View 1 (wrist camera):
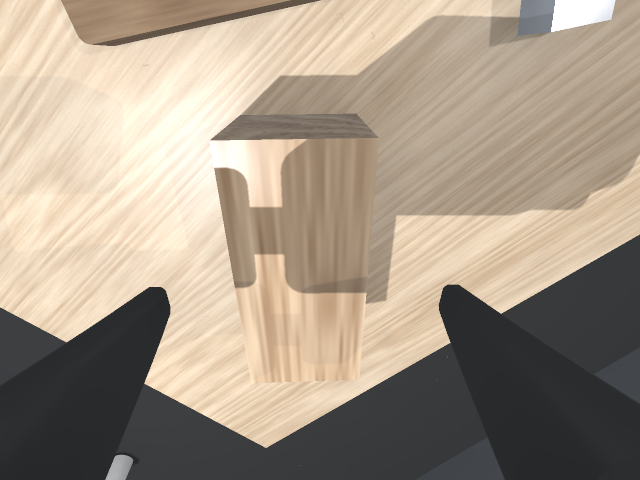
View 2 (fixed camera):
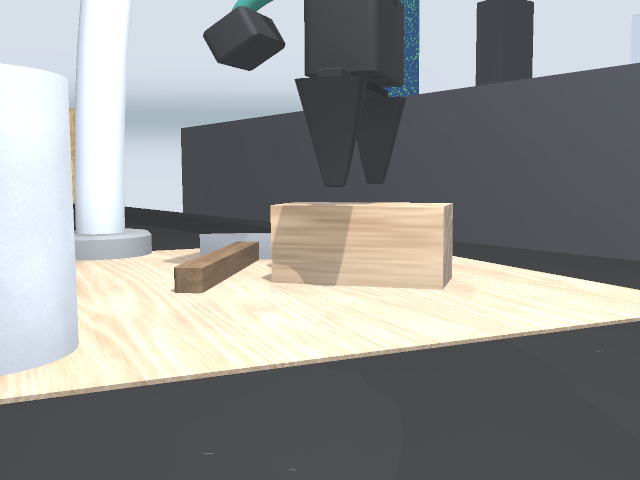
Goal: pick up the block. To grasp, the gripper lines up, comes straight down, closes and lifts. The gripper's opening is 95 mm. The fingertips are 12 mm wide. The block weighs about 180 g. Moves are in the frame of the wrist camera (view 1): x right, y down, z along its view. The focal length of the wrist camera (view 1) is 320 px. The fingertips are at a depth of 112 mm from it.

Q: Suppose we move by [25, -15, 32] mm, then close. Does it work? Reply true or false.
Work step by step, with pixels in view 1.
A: Open fingertips: [258, 252] and [467, 251]
Their height above the table: 29 mm
Way in: a finger hits the block at [247, 271].
Answer: false

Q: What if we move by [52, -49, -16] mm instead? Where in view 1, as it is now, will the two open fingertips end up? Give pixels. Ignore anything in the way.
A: [319, 142] and [630, 145]

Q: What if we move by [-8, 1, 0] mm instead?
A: [143, 301] and [417, 298]

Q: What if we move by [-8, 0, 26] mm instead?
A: [179, 288] and [400, 286]

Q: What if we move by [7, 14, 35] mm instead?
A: [221, 316] and [428, 313]

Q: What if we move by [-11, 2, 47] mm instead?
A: [191, 285] and [383, 283]

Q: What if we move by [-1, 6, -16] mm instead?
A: [139, 329] and [457, 325]
